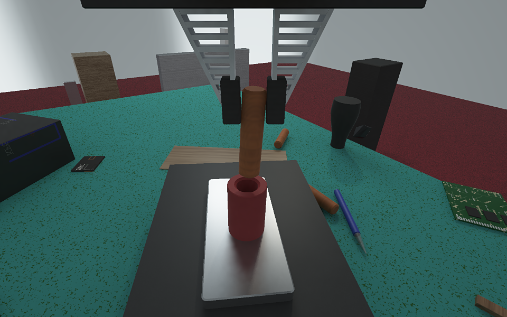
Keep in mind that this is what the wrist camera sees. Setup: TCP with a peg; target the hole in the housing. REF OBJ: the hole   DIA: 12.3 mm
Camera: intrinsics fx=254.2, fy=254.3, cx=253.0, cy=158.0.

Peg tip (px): (248, 173)
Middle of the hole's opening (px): (247, 184)
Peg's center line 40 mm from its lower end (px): (253, 102)
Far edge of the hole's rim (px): (247, 177)
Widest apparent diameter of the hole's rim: 22 px
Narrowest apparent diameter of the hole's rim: 13 px
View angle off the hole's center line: 53°
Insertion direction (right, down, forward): [-0.03, 0.86, 0.51]
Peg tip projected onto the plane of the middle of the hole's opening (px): (248, 183)
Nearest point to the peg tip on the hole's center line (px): (247, 173)
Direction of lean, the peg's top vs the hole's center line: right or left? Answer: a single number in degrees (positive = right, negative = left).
2
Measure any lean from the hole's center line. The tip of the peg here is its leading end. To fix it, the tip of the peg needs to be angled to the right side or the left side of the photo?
It needs to be angled to the right side.
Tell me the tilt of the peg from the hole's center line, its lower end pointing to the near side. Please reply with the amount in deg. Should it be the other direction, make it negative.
0
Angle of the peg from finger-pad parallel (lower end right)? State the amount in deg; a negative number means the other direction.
-4
